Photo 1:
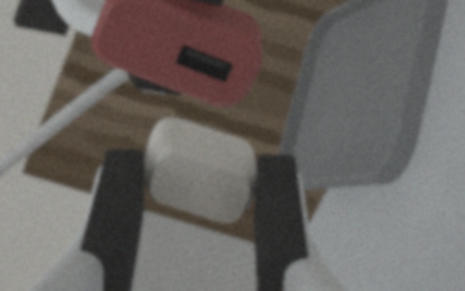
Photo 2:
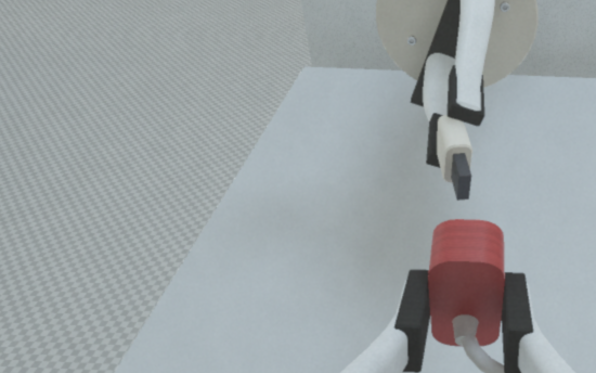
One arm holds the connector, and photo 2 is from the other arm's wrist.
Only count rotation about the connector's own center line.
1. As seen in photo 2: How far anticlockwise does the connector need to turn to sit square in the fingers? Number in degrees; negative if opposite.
-16.7
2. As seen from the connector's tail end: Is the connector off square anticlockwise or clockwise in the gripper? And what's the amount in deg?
Clockwise, 16.7°
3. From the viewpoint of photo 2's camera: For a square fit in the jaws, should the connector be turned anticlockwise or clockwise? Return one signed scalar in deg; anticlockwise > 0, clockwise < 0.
-16.7
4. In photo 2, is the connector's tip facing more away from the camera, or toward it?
Toward
